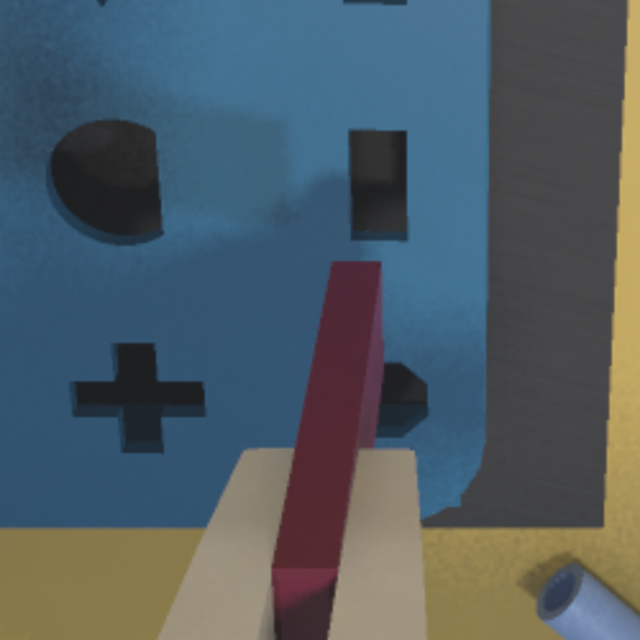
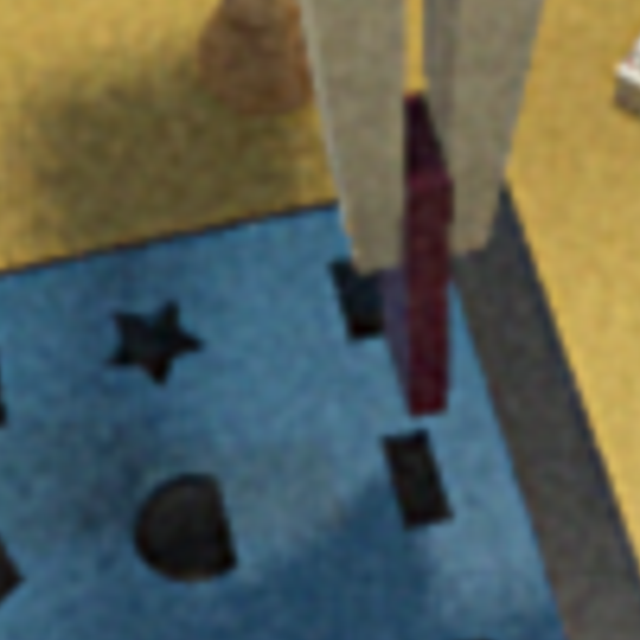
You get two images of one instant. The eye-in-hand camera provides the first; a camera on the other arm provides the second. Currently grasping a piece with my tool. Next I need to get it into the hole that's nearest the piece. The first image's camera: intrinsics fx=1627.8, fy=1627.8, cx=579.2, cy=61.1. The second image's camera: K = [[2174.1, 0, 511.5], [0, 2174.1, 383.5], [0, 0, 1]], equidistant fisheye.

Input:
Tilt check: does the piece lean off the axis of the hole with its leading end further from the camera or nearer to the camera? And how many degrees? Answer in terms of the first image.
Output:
0°
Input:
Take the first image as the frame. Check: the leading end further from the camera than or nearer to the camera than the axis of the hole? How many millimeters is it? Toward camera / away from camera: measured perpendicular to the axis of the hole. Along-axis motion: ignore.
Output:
further, 1 mm
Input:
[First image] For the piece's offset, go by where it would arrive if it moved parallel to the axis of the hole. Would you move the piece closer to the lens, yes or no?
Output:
Yes
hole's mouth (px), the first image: (378, 186)
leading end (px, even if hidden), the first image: (358, 312)
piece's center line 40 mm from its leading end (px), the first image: (321, 546)
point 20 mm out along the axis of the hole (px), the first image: (365, 264)
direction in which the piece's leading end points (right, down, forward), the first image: [-0.04, -0.40, 0.92]
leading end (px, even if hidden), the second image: (416, 375)
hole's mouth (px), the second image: (415, 478)
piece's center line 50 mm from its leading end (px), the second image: (414, 146)
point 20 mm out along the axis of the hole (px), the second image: (415, 408)
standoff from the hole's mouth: 30 mm
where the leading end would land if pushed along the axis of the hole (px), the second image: (416, 482)
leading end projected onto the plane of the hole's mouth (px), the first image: (378, 190)
